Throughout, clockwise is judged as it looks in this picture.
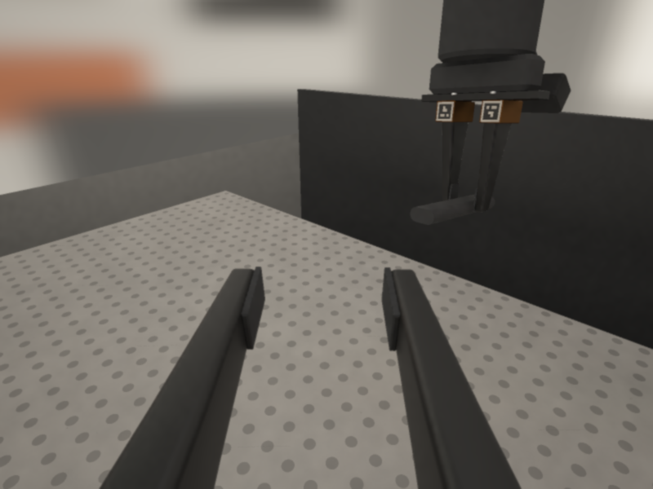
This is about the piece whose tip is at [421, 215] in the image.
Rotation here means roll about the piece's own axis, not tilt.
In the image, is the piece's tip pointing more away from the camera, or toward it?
toward
